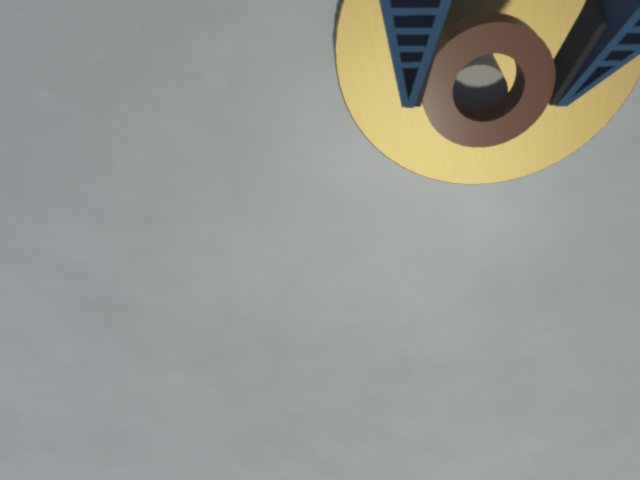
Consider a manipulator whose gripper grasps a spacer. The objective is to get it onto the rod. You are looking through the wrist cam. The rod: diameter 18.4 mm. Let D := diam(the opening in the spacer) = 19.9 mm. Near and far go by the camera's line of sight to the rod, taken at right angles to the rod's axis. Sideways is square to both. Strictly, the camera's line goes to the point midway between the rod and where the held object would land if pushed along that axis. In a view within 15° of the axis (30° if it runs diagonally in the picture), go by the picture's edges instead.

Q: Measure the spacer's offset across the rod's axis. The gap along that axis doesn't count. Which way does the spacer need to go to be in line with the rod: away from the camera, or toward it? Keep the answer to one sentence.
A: It needs to go away from the camera.

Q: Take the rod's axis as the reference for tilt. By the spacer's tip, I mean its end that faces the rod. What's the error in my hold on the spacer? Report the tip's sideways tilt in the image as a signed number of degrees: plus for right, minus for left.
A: -3.5°

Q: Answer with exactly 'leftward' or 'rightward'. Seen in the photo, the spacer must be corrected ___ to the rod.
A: leftward

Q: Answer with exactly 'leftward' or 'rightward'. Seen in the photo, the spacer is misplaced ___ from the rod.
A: rightward
